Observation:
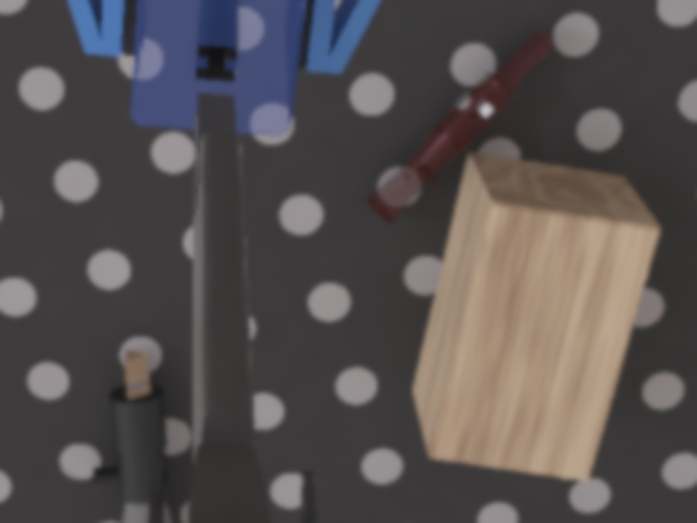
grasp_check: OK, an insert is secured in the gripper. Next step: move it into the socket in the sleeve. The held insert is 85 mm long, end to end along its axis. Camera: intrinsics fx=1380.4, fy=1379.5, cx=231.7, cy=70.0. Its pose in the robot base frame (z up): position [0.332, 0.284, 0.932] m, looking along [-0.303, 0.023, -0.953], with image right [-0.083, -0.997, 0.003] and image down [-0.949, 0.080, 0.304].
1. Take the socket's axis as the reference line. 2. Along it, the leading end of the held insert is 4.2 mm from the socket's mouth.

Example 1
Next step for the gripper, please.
Move the insert 2.7 mm toward the camera. Then slide it straight in.
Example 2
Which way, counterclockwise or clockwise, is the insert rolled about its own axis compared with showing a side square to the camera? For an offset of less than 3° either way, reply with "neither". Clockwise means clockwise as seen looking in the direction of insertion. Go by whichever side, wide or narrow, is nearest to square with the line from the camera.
Clockwise
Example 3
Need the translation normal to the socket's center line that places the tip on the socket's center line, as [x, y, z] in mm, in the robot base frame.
[2.6, -0.4, 0.6]
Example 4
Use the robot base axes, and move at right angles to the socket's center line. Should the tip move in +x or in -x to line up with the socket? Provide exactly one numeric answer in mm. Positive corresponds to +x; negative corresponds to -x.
2.6
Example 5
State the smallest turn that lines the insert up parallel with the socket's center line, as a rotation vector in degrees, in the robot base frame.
[-2, 0, 0]
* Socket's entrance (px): [216, 63]
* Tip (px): [214, 108]
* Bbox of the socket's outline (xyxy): [195, 44, 237, 82]
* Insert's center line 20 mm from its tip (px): [217, 232]
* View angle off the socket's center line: 30°
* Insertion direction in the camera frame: [0.01, -0.50, 0.87]
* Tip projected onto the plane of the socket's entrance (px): [215, 86]
